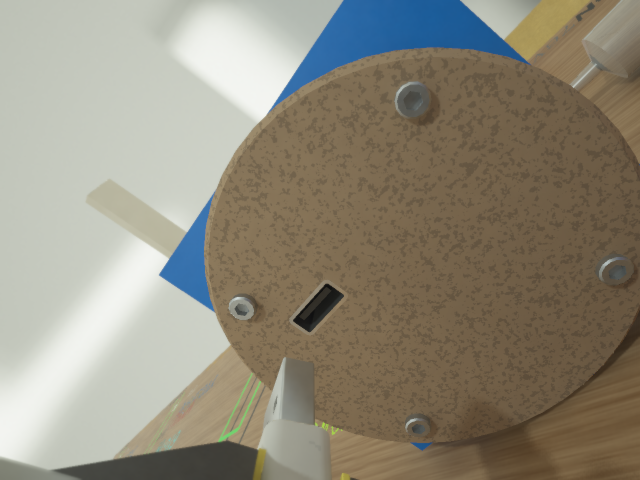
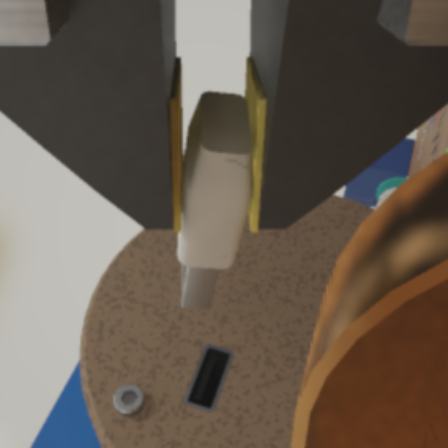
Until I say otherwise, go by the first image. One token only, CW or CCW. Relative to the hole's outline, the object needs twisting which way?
CW
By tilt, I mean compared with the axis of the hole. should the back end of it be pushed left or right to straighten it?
left
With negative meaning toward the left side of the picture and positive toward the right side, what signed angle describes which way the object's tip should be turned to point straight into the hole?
+8°
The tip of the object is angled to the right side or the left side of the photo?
It is angled to the left side.
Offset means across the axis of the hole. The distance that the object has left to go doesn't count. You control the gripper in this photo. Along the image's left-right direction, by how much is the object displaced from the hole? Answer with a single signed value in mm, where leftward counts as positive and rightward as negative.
+2.0 mm
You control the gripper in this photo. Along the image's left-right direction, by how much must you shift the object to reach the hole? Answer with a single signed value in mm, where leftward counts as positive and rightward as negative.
-2.0 mm
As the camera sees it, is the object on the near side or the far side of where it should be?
the near side
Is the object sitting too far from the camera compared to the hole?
No
